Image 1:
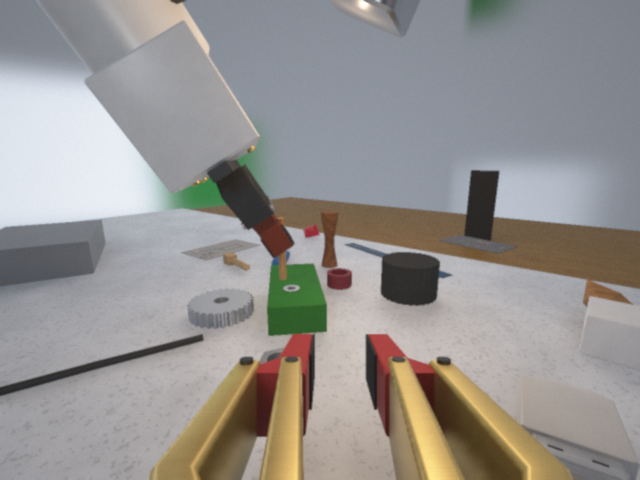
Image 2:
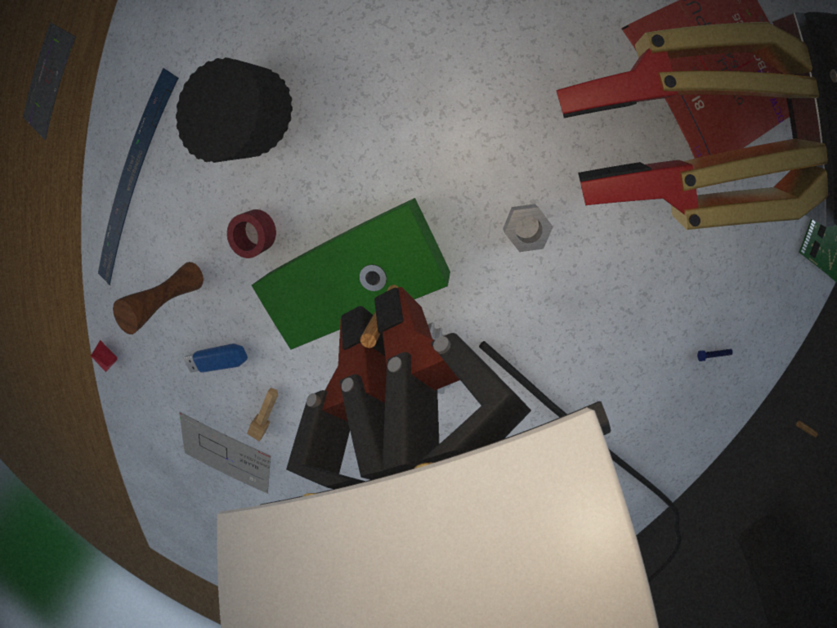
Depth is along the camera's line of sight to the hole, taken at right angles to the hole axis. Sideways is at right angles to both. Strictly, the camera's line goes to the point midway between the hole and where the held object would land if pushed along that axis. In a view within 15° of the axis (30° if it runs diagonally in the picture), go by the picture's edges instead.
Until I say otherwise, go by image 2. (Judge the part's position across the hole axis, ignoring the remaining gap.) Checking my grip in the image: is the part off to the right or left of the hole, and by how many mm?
Right, 10.6 mm
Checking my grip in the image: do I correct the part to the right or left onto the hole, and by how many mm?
Left, 10.6 mm
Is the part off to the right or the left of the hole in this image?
The right
